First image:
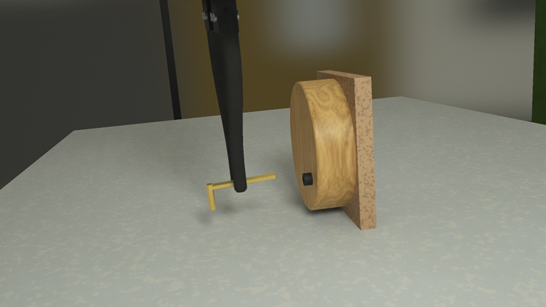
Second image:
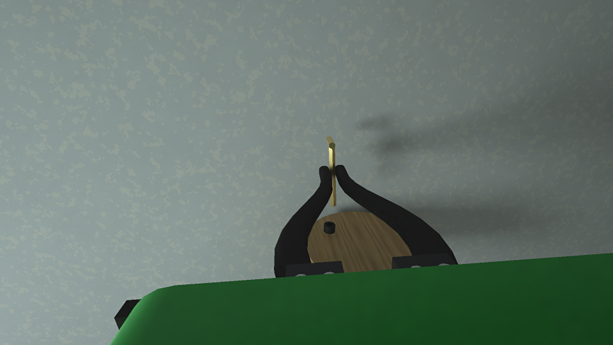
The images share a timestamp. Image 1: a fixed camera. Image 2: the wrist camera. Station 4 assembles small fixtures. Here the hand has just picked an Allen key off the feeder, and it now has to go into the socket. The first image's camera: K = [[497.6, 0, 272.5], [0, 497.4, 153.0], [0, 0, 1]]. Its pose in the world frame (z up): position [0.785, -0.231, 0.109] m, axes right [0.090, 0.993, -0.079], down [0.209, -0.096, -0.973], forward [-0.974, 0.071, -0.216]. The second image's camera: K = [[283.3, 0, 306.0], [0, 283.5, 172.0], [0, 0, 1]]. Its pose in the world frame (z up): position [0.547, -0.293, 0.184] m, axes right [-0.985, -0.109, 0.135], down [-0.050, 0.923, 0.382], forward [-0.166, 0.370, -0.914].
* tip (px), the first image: (275, 175)
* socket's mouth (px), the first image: (303, 179)
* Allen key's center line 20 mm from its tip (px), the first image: (242, 181)
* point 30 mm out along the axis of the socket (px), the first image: (254, 185)
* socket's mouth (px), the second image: (329, 224)
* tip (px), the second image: (333, 205)
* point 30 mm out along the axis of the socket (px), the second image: (333, 183)
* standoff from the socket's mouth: 17 mm
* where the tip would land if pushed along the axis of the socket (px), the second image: (331, 228)
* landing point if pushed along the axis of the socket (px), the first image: (303, 172)

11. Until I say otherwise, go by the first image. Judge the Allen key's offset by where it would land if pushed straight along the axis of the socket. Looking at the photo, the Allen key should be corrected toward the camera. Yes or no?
No

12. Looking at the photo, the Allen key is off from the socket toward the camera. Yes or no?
Yes

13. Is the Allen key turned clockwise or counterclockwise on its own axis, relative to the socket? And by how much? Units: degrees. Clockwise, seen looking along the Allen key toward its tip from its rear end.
Hard to tell from this view: somewhere between 36° clockwise and 7° counterclockwise. I'd look again from closer, or from another side.

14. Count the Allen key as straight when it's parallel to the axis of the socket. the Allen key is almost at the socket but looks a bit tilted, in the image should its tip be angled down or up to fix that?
its tip should be angled down.

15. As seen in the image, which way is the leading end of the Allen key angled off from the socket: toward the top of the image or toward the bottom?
top

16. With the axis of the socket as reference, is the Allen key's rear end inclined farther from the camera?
no

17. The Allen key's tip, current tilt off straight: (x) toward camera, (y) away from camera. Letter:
y

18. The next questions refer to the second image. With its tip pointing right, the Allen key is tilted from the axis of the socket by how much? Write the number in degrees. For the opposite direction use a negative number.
6

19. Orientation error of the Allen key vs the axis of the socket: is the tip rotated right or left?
right
